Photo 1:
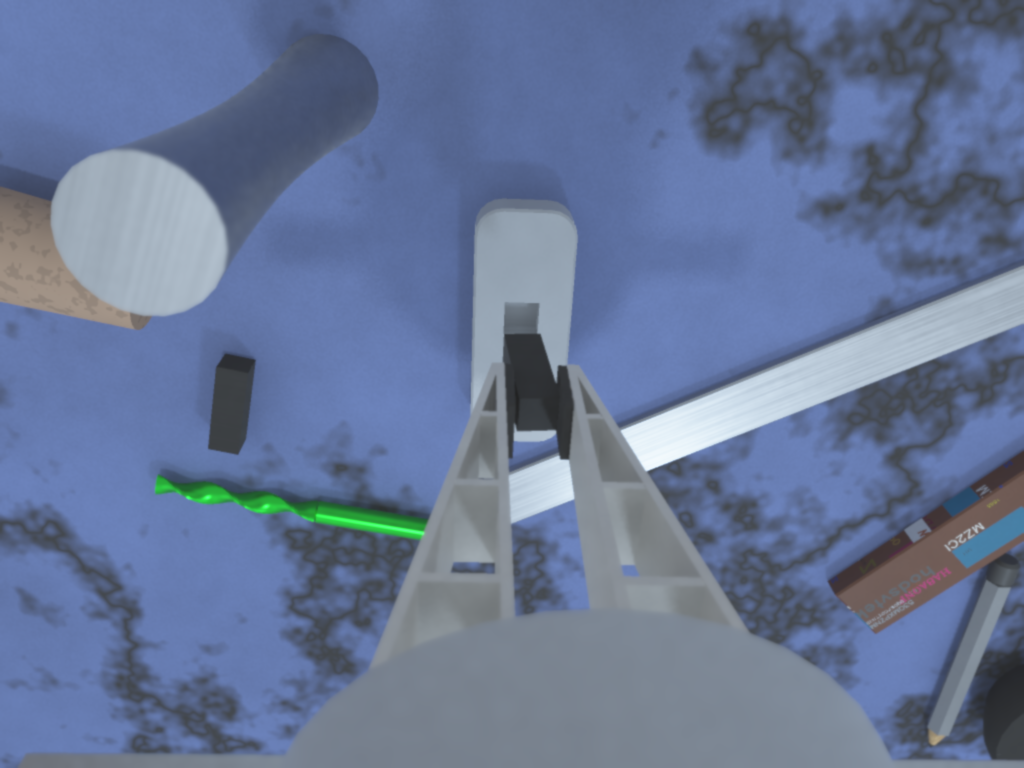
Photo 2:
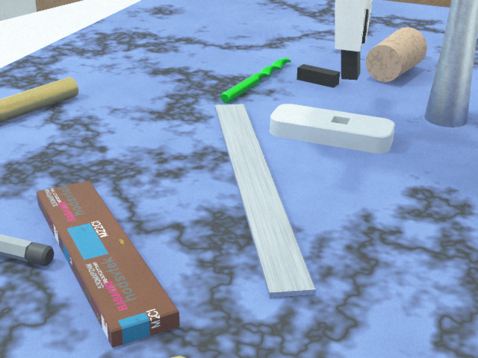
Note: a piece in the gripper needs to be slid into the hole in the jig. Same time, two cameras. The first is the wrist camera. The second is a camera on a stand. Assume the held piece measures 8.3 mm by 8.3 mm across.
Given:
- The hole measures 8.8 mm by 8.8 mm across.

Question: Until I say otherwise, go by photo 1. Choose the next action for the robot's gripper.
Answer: Tilt the piece's tail end 5° to the left and 6° nearer to the camera, pivoting on its tip. Move the piece 0.7 mm to the right and 2.9 mm further from the camera. Then slide it straight in.
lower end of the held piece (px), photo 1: [521, 349]
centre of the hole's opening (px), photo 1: [521, 318]
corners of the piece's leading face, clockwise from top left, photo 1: [503, 333], [540, 332], [537, 364], [502, 365]
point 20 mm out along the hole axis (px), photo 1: [524, 352]
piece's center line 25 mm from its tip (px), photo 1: [537, 411]
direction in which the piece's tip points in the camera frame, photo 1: [-0.12, -0.53, 0.84]
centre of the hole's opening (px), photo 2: [340, 120]
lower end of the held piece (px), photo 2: [350, 76]
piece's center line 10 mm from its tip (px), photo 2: [350, 58]
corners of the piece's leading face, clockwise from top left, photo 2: [344, 72], [360, 73], [357, 80], [341, 79]
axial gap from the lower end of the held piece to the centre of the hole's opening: 24.5 mm
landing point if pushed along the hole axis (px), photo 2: [346, 120]
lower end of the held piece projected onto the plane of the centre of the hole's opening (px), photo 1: [517, 308]
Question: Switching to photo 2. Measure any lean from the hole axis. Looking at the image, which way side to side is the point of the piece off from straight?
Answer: Right
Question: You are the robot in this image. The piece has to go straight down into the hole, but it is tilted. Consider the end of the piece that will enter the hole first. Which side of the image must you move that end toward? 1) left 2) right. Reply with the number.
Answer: 1
